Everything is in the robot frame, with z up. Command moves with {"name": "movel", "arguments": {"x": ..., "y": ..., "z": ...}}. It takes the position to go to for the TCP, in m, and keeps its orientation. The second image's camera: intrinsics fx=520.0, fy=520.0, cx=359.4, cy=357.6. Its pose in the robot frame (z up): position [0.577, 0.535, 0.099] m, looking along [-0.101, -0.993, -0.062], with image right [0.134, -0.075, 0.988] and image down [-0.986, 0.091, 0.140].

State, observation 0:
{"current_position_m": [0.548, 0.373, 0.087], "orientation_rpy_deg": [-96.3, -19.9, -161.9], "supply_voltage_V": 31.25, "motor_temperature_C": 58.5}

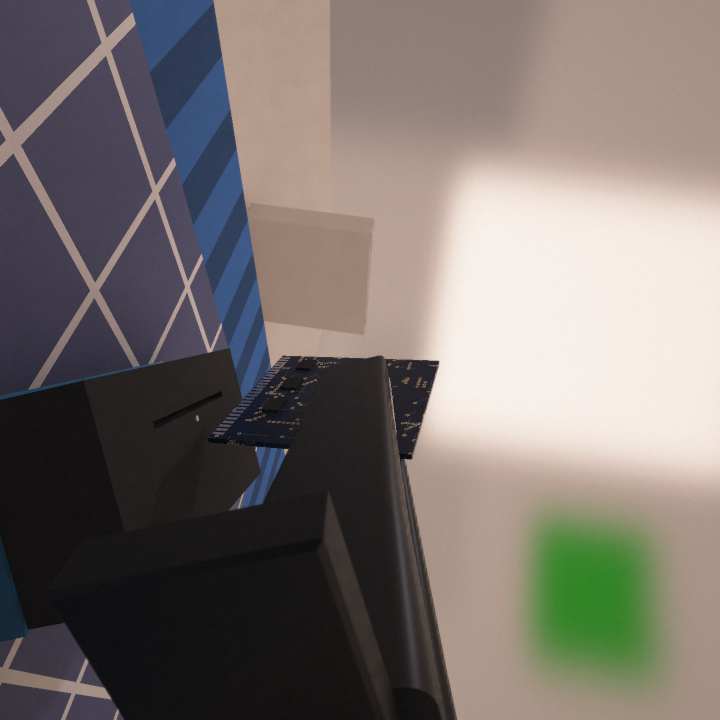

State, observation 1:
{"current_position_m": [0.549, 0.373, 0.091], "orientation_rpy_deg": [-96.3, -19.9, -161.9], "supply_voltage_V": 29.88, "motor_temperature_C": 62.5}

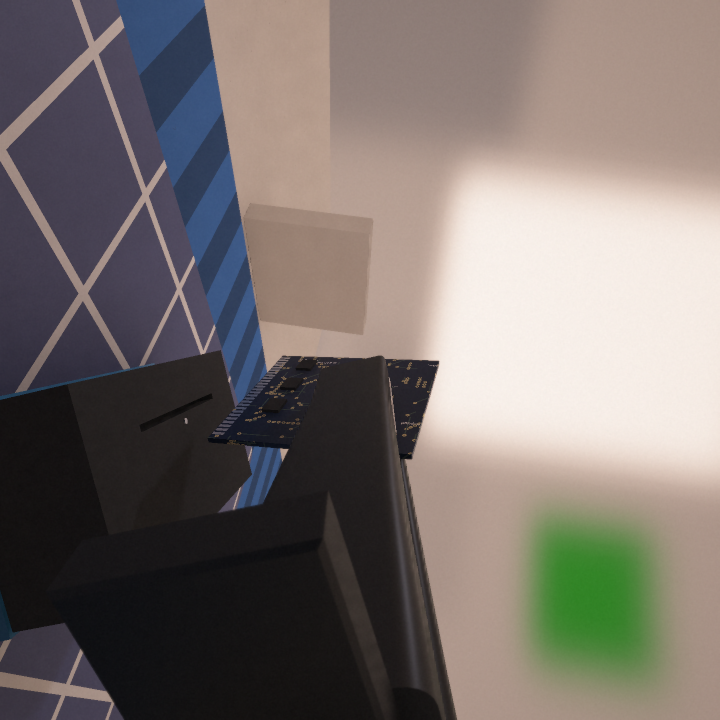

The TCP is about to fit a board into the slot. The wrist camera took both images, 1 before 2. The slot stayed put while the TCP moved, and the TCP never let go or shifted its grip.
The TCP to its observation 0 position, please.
{"name": "movel", "arguments": {"x": 0.548, "y": 0.373, "z": 0.087}}
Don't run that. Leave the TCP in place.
{"name": "movel", "arguments": {"x": 0.549, "y": 0.373, "z": 0.091}}
